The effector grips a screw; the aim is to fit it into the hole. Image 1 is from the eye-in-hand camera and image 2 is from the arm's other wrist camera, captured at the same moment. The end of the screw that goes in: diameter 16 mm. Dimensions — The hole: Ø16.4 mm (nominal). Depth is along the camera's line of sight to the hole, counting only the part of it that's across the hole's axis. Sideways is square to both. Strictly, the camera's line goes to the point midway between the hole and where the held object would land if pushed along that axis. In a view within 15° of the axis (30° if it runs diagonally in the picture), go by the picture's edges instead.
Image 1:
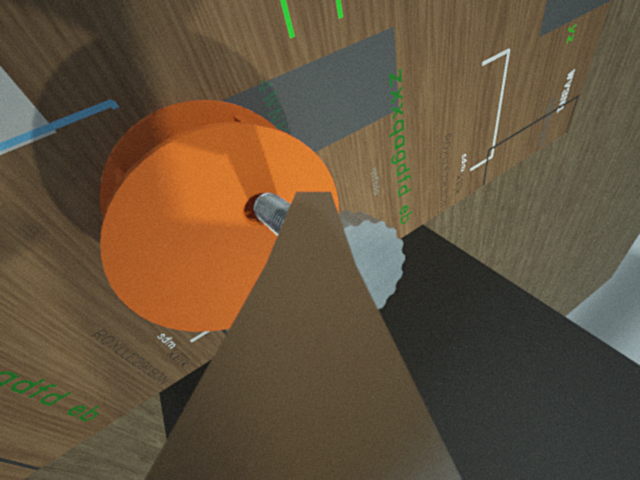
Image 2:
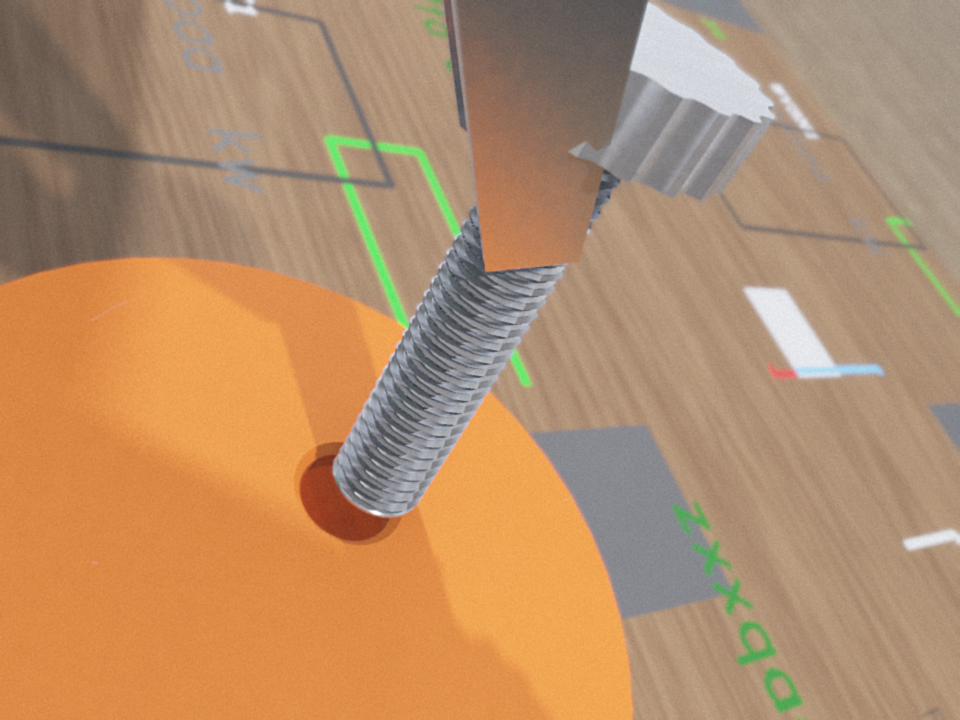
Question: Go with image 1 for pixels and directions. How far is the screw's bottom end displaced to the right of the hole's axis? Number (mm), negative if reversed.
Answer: 4
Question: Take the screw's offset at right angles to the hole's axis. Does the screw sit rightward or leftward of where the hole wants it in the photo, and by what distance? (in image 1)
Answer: Rightward, 4 mm
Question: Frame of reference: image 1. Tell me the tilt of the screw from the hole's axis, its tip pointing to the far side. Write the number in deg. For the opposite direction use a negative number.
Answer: 9
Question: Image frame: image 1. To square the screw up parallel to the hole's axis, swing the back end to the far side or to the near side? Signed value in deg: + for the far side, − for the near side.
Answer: 9
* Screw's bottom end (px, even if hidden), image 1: [267, 206]
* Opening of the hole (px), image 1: [259, 209]
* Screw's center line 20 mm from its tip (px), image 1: [282, 217]
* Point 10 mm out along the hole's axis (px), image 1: [267, 218]
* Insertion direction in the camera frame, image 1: [-0.50, -0.51, 0.70]
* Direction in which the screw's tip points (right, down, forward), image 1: [-0.49, -0.36, 0.80]
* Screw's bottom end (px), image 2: [375, 483]
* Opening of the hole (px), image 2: [350, 491]
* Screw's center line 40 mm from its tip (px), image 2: [481, 302]
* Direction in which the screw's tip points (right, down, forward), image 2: [-0.44, 0.72, 0.53]
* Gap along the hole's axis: 1 mm
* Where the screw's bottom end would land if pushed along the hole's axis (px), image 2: [371, 487]
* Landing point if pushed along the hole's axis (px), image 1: [266, 205]
